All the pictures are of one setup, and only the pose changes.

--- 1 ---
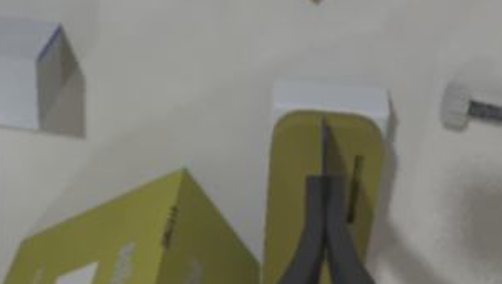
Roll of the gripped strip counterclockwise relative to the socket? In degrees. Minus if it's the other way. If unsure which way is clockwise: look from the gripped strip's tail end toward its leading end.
5
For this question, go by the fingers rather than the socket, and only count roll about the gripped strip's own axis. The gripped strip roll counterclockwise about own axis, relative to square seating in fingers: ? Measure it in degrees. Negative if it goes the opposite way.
0
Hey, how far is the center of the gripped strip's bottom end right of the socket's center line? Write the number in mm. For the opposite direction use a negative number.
-8.0
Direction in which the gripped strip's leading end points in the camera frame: [0.00, -0.59, 0.81]

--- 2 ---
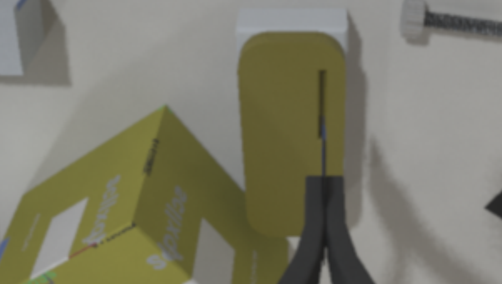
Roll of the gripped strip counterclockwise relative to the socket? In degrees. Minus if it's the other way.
0
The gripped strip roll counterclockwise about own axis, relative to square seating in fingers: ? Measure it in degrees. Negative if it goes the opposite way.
0
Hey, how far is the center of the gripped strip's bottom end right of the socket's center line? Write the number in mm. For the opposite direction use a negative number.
0.0
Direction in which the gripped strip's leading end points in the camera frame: [0.00, -0.59, 0.81]

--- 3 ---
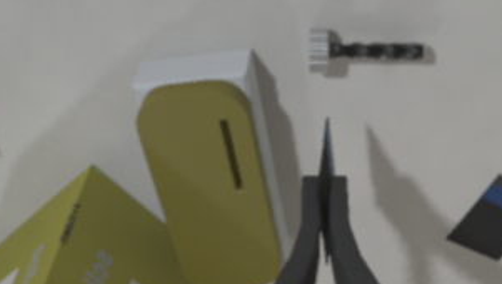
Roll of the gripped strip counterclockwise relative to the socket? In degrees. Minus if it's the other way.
-1
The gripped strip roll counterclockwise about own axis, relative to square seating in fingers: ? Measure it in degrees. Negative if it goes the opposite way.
6
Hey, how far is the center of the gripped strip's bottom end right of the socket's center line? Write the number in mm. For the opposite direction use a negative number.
25.7
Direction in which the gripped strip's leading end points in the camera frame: [0.09, -0.57, 0.82]

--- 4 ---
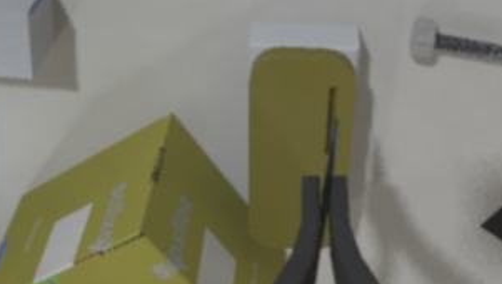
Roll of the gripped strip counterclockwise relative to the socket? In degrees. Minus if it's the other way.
0
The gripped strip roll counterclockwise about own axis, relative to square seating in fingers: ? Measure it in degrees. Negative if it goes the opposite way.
-3
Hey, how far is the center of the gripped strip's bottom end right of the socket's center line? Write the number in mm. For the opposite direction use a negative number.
0.7
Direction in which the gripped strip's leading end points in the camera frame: [0.13, -0.58, 0.81]

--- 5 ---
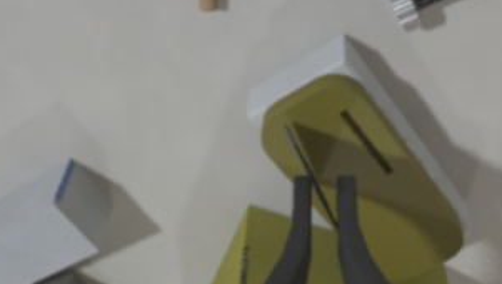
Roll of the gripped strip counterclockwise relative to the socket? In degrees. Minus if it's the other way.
-12
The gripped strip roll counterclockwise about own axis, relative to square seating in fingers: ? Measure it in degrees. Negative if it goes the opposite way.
23
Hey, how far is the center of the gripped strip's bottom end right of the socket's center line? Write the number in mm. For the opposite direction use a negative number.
-16.8
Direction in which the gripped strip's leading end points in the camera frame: [-0.27, -0.54, 0.80]

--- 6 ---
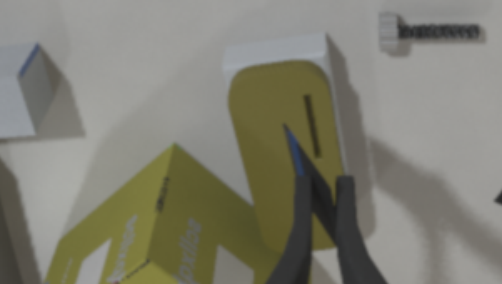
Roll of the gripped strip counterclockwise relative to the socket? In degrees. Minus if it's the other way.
1
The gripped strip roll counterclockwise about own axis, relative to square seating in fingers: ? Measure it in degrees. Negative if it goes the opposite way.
11
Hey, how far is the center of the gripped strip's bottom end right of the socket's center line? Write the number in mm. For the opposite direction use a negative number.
-5.6
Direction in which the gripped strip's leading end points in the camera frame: [-0.36, -0.50, 0.79]

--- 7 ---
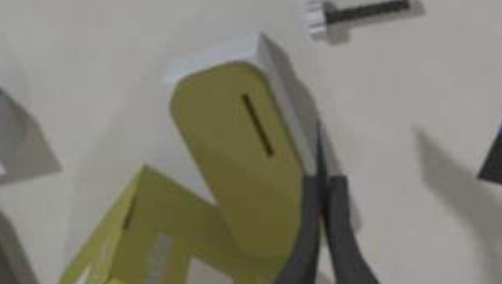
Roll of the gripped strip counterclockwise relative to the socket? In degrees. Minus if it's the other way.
-9
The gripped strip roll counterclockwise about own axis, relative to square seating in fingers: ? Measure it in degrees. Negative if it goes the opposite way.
10
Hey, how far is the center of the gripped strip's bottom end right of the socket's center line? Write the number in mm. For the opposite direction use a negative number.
19.0
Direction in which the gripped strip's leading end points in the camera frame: [0.03, -0.52, 0.85]

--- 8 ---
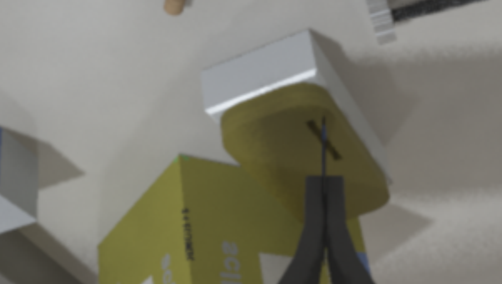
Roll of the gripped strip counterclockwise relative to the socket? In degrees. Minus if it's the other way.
-23
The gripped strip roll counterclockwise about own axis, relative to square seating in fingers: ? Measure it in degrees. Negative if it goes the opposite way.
0
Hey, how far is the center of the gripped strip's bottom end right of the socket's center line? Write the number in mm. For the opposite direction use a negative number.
-0.9
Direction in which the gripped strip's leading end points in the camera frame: [0.00, -0.59, 0.81]
